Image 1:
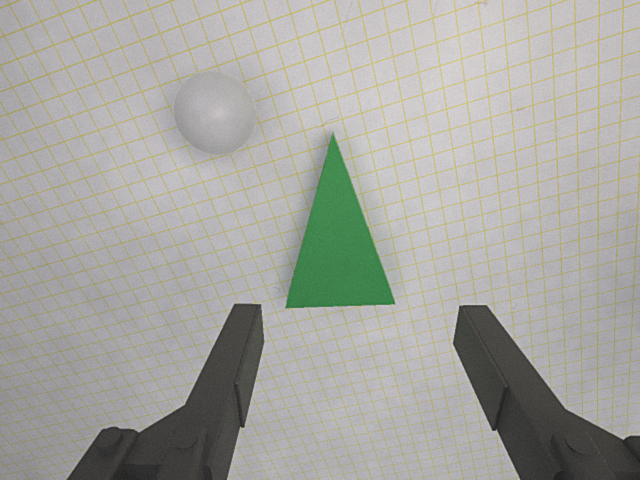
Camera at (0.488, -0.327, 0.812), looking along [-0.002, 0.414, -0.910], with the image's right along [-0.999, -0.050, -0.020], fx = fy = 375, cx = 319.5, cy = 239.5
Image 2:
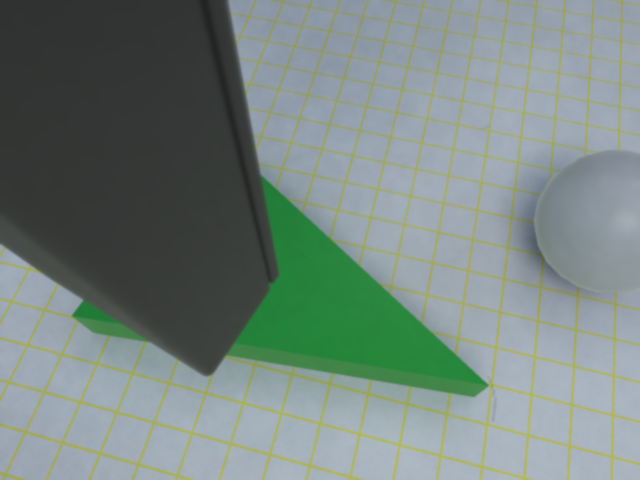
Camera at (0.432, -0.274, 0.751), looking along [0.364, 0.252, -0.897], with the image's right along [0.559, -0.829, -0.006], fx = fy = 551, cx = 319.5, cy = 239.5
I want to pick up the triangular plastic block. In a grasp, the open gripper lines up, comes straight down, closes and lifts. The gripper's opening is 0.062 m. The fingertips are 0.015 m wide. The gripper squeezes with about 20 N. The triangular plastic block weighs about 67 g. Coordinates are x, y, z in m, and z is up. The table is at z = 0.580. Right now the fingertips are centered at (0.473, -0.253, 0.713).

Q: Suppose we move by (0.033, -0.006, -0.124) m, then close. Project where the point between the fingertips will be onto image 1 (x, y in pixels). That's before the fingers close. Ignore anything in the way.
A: (292, 189)

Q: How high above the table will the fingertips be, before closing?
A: 0.009 m

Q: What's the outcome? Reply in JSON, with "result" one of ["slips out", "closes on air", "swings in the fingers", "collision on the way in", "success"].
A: {"result": "collision on the way in"}
